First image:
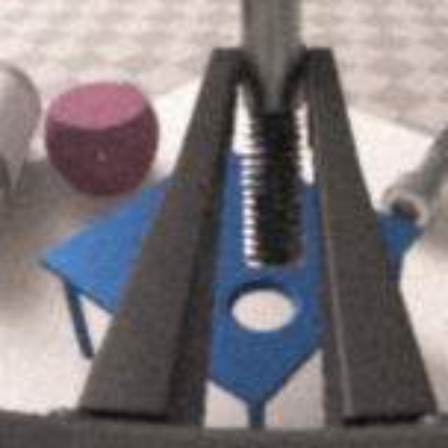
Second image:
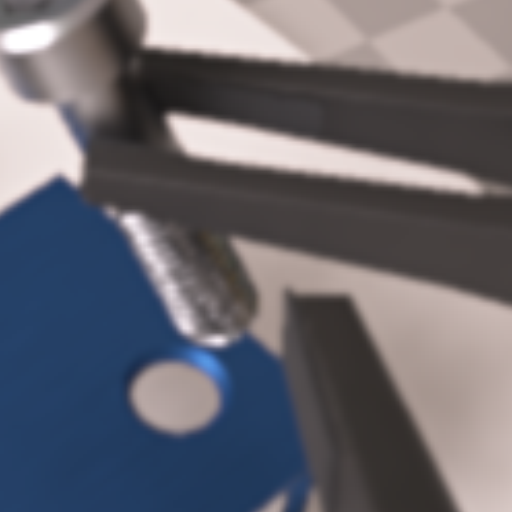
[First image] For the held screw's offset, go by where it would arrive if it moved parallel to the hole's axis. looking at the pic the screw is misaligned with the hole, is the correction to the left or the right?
to the left
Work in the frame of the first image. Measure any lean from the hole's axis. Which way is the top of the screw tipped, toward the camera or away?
away
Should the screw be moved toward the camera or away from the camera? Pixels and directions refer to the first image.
away from the camera
